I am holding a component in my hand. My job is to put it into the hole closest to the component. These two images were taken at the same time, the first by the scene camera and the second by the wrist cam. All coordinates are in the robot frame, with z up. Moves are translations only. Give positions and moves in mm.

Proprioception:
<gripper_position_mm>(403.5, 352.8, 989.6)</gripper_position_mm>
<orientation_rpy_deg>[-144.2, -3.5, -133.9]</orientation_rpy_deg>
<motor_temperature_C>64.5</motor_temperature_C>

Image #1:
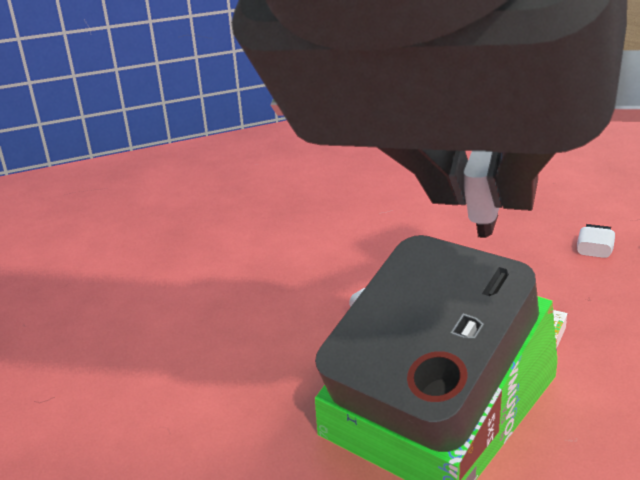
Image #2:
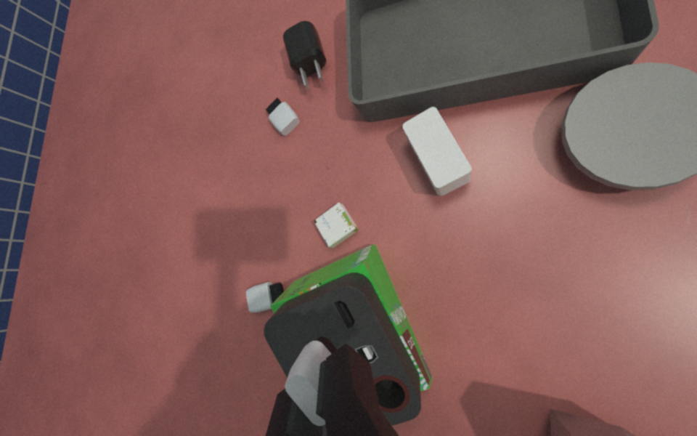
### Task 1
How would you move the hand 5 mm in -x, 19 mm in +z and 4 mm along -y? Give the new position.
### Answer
(398.5, 348.8, 1008.6)
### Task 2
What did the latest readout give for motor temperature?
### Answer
64.5 C
